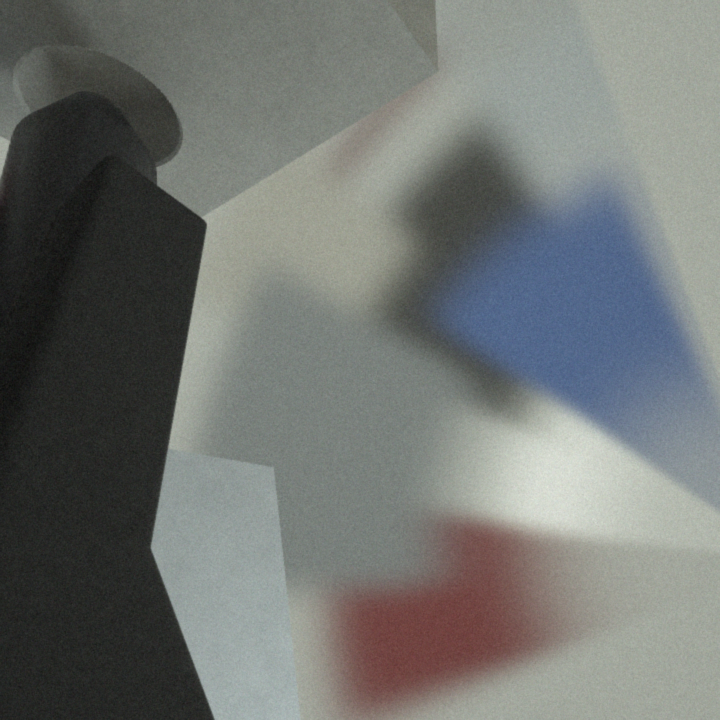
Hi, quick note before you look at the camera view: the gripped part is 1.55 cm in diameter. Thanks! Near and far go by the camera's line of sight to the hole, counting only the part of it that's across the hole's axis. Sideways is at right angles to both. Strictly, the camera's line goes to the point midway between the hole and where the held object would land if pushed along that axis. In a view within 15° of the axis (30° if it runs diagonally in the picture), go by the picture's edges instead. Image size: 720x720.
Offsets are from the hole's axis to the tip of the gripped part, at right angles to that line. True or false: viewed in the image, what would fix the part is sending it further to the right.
True
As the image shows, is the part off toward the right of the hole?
No
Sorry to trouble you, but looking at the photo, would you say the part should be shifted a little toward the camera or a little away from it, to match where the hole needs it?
away
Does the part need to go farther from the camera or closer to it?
Farther from the camera, by 1 mm.
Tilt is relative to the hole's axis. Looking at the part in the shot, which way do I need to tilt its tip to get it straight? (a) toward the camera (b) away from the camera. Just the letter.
a
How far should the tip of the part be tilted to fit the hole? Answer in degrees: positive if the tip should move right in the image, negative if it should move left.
+4°
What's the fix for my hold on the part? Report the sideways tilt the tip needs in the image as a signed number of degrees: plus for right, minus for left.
4°
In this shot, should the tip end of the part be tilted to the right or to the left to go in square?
It should be tilted to the right.
